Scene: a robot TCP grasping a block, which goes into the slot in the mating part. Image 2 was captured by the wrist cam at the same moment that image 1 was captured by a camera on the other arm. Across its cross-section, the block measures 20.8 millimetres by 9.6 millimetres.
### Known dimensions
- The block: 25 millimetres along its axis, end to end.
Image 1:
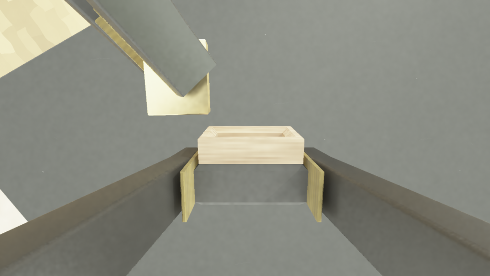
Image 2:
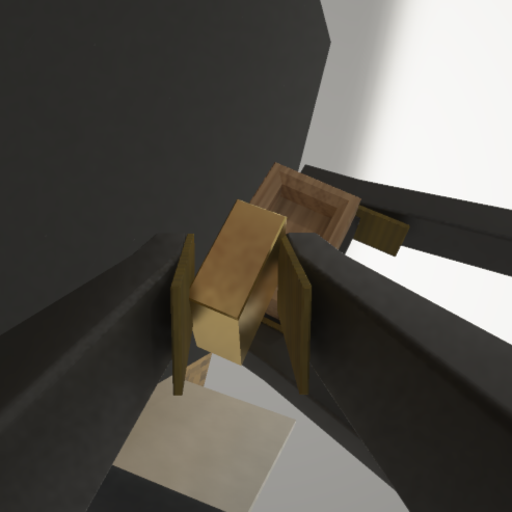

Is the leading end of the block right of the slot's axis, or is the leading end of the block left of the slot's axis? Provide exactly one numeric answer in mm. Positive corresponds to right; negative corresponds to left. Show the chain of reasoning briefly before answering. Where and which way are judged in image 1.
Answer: Leading end at x=181, y=113, slot at x=250, y=131
Gap along the axis ≈ 6.8 mm
Pushed straight in, it lands at x=182, y=131
Its miss has a component of 68.3 px left
Scale that way ≈ 2.69 px/mm
Offset = 68.3 / 2.69 = 25.4 mm
Answer: -25.4
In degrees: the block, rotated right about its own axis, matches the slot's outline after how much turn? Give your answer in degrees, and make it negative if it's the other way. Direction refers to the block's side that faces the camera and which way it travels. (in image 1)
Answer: -4
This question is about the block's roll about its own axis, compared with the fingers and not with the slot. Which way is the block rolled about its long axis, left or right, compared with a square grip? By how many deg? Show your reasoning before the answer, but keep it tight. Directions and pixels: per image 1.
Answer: Across its leading end, its midline runs from x=152, y=114 to x=209, y=113
Square in the fingers, that would run from x=151, y=115 to x=207, y=112
So it's rolled about 25° left
Answer: 25° left
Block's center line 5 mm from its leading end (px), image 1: x=180, y=99
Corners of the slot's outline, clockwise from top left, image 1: x=217, y=127, x=282, y=127, x=289, y=135, x=212, y=135
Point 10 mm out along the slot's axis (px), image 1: x=250, y=104
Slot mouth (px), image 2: x=287, y=231
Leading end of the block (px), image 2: x=240, y=311
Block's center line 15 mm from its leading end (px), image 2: x=238, y=280
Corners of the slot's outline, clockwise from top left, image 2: x=282, y=179, x=338, y=203, x=293, y=290, x=233, y=261
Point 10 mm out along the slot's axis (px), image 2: x=291, y=209
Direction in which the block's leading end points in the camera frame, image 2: [0.03, 0.53, 0.85]
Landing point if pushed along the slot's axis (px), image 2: x=240, y=322
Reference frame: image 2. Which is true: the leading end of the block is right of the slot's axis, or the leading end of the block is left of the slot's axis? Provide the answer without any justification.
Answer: Left
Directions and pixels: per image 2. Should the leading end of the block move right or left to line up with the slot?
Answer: Right
